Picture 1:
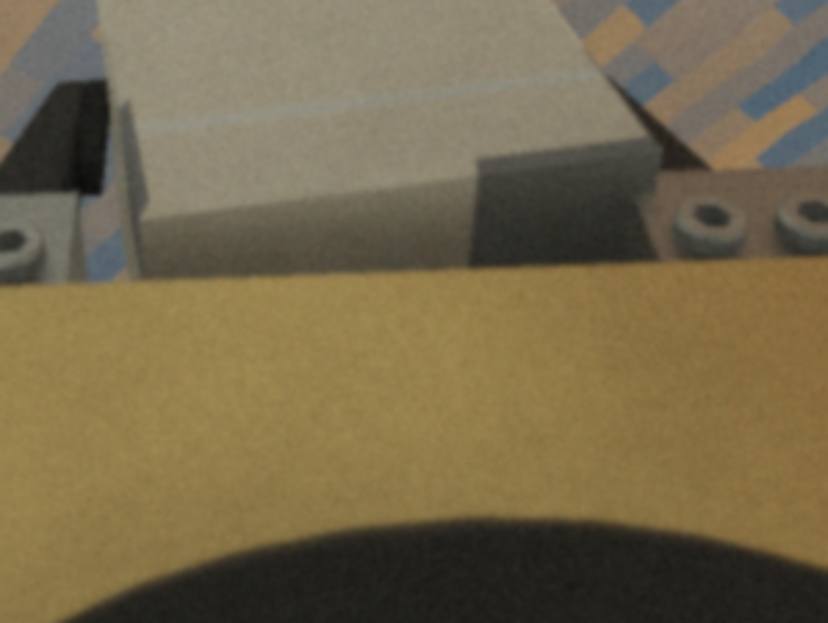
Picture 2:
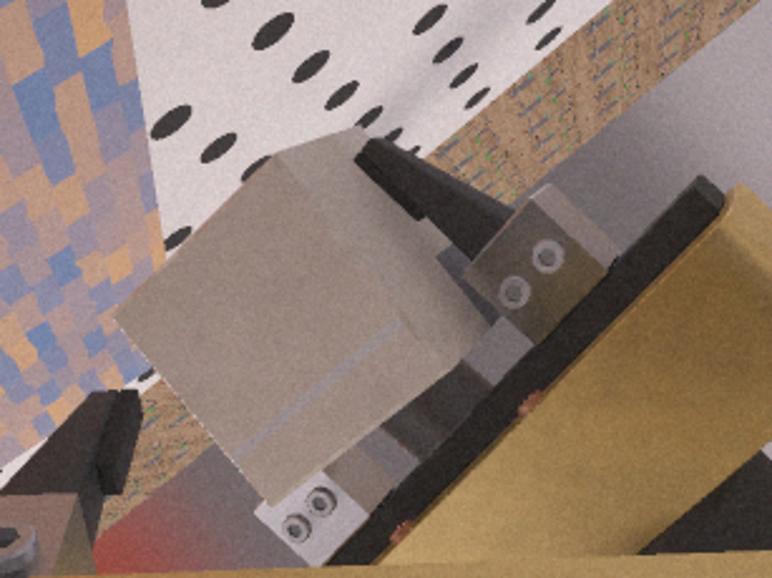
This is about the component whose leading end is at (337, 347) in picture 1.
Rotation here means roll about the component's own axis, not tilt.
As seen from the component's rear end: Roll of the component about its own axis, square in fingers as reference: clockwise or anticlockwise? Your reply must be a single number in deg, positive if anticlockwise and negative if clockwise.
+9

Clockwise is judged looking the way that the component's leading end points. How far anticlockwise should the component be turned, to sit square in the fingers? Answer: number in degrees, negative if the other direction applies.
-9

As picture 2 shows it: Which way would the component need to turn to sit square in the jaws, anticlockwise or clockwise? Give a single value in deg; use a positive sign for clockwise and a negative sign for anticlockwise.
-9

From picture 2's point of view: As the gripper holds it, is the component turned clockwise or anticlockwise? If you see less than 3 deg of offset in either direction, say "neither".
clockwise

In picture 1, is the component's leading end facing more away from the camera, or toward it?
away
